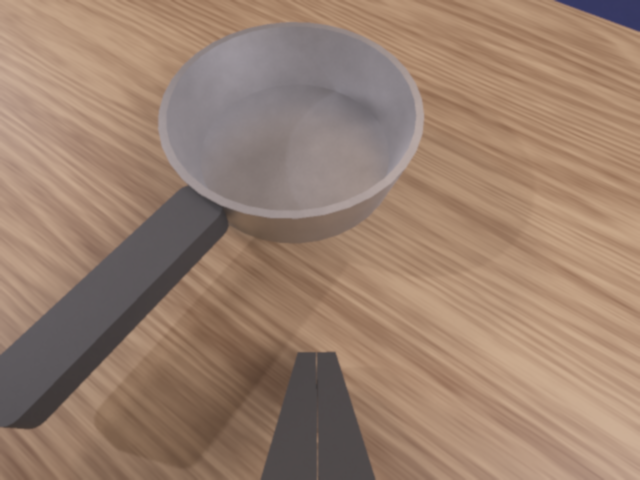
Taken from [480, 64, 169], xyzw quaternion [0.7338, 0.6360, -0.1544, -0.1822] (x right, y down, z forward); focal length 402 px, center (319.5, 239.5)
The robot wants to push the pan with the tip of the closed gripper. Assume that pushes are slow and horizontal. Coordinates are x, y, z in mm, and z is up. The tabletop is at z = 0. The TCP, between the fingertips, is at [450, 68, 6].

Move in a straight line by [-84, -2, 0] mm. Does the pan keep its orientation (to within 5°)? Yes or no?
Yes
